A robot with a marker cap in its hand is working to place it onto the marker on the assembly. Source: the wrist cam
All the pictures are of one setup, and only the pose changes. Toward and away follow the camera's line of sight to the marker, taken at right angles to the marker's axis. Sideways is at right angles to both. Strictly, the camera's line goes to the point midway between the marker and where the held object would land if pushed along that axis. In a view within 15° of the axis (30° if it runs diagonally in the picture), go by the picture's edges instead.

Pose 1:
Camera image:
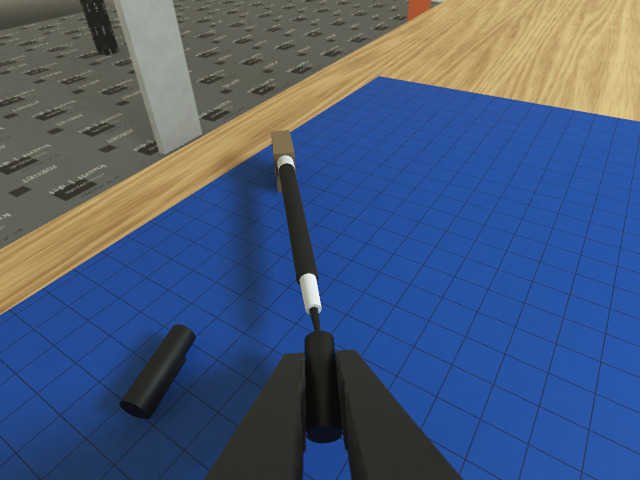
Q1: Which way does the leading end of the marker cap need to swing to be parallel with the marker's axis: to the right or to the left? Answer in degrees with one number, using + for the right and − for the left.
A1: -6
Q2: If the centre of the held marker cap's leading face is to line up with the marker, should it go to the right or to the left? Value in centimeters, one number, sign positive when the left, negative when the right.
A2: -0.01
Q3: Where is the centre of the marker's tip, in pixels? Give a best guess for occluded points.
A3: (318, 332)

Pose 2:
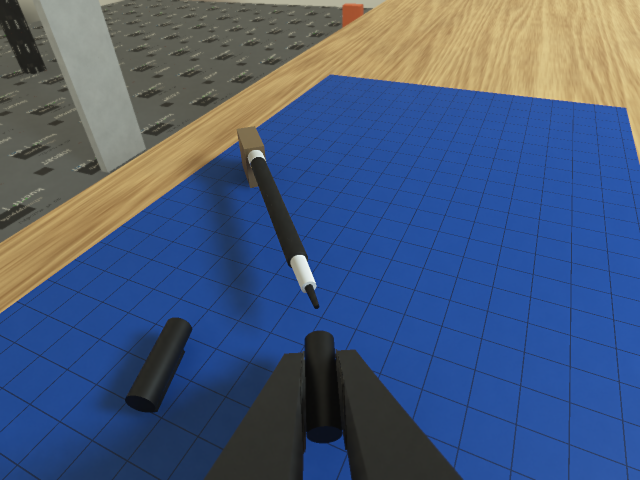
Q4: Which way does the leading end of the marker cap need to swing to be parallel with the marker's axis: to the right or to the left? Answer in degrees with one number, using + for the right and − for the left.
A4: -14
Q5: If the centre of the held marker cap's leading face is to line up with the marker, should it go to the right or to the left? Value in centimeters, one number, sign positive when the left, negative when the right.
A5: -0.36
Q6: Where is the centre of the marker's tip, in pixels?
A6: (316, 307)

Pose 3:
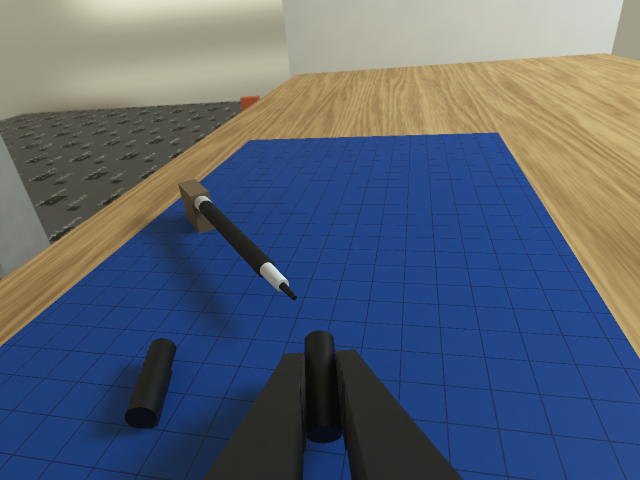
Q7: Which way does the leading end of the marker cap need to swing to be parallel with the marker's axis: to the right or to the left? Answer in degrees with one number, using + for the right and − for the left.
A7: -31
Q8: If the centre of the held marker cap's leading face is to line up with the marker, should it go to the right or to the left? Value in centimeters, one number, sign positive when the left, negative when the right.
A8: -0.40
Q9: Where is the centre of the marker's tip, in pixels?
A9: (294, 298)

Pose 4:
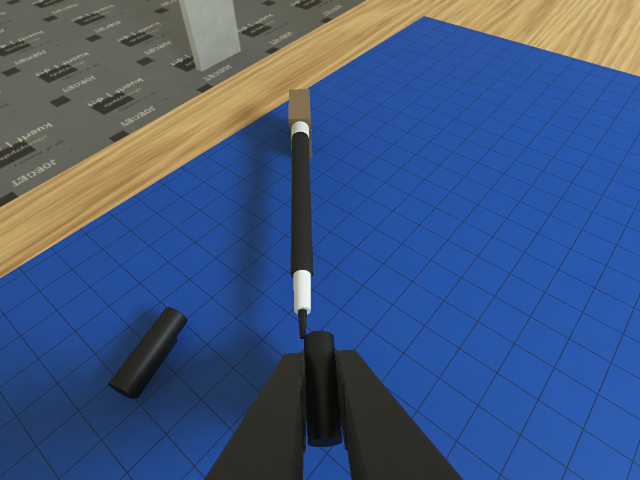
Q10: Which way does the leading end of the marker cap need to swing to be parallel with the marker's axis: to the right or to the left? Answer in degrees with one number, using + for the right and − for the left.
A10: 1
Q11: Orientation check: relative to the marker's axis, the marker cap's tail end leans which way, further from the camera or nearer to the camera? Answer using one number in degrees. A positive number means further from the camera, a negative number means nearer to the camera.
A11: 2
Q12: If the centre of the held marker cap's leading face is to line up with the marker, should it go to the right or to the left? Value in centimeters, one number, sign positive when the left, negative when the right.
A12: 0.57
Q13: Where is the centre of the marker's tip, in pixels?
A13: (302, 337)

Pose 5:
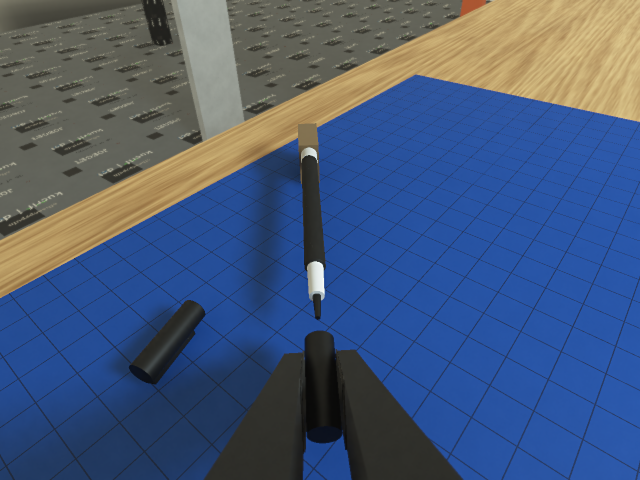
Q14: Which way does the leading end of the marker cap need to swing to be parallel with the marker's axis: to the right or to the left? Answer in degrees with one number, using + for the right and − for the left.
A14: 0
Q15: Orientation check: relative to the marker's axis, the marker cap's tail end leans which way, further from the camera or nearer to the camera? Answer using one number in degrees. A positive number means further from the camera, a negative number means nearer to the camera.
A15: 0
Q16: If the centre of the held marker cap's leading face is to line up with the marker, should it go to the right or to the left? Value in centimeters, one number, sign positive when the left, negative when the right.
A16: 0.00
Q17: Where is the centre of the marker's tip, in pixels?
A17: (317, 318)

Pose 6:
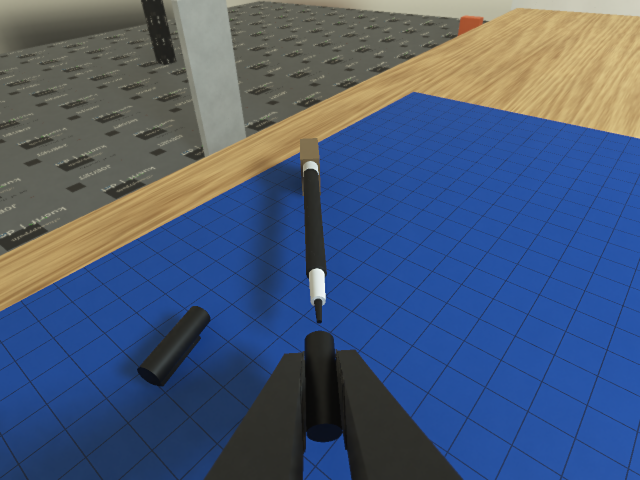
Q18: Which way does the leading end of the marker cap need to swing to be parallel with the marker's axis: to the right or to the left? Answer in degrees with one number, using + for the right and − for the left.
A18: 0
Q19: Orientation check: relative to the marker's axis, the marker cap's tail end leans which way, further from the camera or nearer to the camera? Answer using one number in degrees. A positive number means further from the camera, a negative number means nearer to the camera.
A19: 0
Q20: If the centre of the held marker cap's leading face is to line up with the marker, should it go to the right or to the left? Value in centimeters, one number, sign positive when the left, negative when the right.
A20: -0.04
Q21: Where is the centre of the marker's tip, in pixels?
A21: (319, 321)

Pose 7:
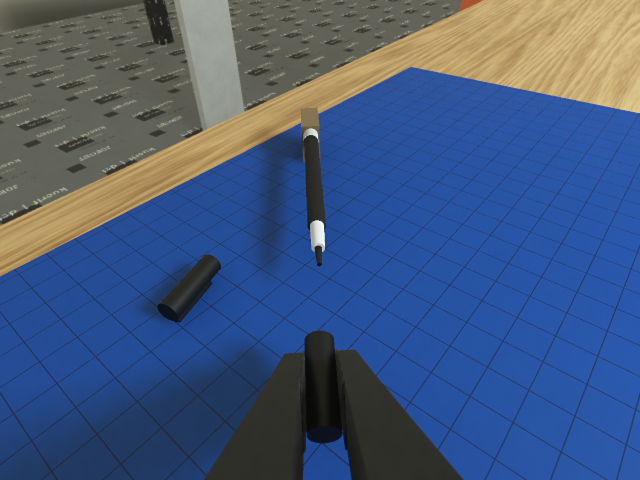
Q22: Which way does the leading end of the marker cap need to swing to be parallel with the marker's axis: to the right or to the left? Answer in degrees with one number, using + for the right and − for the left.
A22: 0
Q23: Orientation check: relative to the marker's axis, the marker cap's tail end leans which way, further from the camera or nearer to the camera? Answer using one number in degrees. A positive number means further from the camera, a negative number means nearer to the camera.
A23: 0
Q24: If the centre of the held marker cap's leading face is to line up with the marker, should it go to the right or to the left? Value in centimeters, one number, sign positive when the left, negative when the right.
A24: -0.19
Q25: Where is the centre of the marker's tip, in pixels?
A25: (319, 264)

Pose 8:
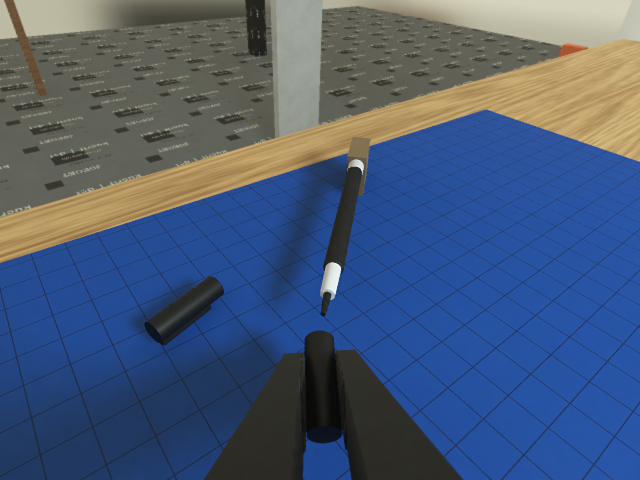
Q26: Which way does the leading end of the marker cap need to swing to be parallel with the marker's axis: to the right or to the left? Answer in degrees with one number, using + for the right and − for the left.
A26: 13
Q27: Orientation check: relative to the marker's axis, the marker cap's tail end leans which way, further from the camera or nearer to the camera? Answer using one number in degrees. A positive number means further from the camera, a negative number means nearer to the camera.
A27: 1
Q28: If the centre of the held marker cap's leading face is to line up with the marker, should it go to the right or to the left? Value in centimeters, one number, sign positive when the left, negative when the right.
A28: 0.06
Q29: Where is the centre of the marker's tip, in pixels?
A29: (323, 314)
